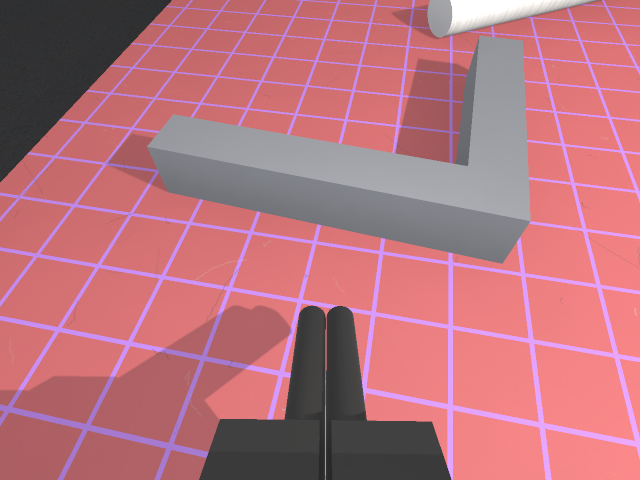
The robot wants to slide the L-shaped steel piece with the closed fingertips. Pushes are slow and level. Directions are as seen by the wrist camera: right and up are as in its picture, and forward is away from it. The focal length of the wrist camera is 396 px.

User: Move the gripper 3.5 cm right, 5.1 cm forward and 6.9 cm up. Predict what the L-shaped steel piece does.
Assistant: It slides along with almost no turn.

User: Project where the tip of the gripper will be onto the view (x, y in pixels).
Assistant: (404, 141)
